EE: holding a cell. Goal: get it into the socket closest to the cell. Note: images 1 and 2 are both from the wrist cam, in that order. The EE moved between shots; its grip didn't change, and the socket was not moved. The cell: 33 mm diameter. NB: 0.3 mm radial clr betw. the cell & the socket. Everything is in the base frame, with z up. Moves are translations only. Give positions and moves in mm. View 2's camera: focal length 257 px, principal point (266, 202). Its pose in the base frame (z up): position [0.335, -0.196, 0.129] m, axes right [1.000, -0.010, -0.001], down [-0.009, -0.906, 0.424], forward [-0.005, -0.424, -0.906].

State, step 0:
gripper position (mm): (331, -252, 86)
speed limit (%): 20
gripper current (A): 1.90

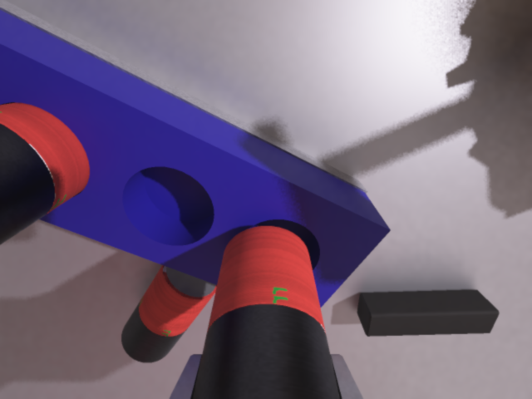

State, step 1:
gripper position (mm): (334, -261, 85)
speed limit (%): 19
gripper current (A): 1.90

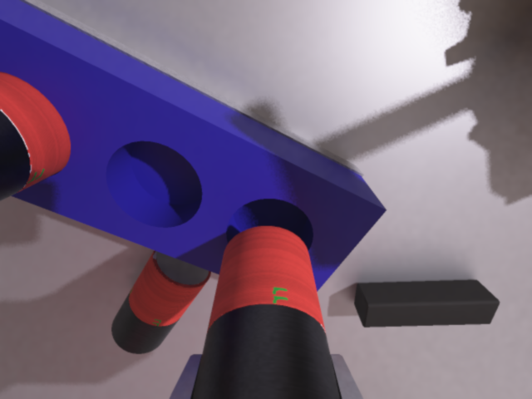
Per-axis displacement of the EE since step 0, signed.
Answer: (3, -9, -1)
